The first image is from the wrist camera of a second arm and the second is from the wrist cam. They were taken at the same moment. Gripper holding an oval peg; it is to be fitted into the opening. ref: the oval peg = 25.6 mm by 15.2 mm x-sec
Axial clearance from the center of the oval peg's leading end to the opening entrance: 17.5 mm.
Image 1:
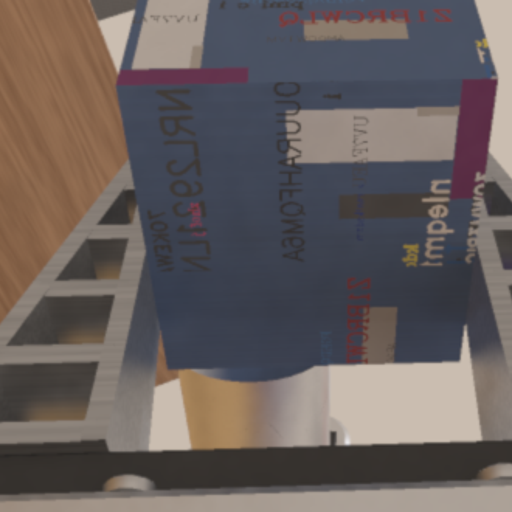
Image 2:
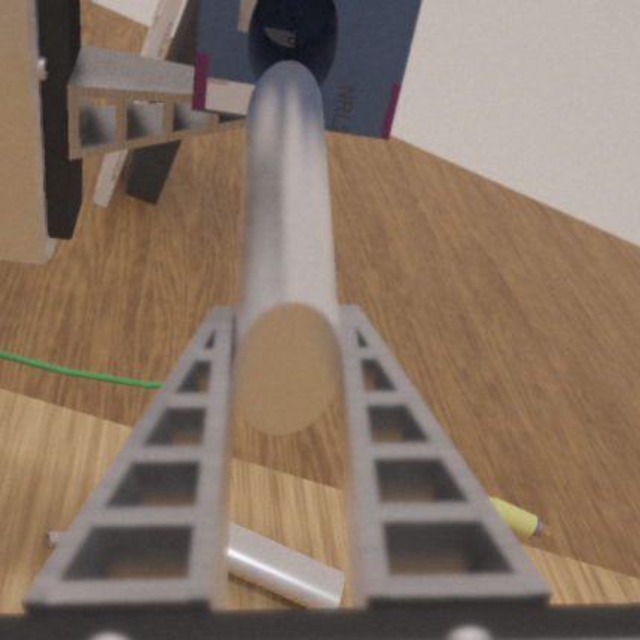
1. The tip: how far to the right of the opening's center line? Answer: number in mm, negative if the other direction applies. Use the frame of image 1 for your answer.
-9.3
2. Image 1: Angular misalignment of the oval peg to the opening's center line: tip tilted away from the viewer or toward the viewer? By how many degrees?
2 degrees toward
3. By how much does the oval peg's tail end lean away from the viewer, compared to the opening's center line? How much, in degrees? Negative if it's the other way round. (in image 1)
2
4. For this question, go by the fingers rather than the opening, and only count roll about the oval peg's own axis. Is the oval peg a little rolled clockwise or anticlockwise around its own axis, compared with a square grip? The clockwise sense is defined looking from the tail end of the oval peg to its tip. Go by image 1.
Clockwise
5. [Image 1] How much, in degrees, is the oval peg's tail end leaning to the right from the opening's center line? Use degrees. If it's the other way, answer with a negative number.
0
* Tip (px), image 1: (252, 344)
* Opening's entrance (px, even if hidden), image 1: (307, 266)
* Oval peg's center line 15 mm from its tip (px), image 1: (256, 398)
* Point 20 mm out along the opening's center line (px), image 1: (309, 353)
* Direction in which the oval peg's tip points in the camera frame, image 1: [0.01, -0.73, -0.68]
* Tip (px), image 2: (283, 121)
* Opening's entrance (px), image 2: (292, 41)
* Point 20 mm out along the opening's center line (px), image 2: (289, 83)
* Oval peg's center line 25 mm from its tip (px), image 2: (284, 188)
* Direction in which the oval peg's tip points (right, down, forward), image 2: [-0.03, -0.68, 0.73]
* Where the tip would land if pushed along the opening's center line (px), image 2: (286, 84)
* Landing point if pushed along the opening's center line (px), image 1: (245, 268)
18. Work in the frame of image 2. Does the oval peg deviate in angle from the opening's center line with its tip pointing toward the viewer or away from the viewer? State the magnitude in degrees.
1 degree toward
